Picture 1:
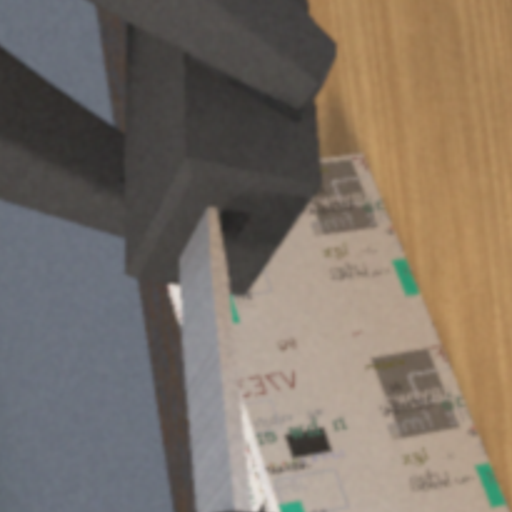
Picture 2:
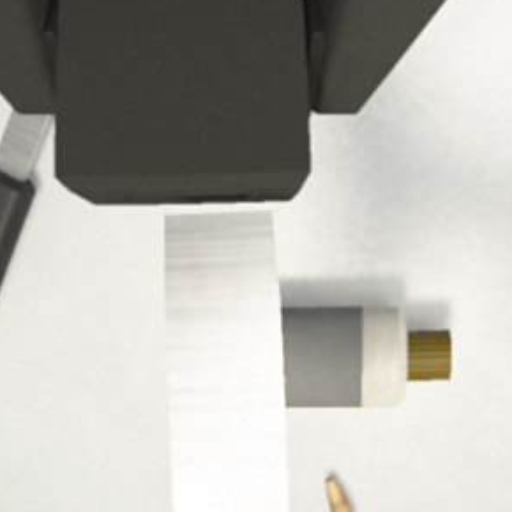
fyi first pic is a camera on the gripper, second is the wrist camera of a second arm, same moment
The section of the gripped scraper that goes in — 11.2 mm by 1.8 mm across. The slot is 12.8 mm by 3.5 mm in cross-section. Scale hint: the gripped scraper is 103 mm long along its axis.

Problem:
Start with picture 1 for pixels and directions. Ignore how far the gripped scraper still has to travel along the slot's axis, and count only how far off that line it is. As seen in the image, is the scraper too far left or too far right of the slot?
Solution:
Too far left
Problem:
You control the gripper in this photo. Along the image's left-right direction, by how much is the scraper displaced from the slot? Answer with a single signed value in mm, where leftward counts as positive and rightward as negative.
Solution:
+2.5 mm
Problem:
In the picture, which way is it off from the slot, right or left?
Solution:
left
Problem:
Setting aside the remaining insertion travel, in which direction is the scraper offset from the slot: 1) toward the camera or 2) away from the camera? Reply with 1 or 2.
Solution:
1
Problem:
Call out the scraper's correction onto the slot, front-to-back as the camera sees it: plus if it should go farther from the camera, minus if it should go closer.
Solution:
+4.5 mm
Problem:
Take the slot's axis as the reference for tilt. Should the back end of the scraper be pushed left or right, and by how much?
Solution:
Left, 3.4°
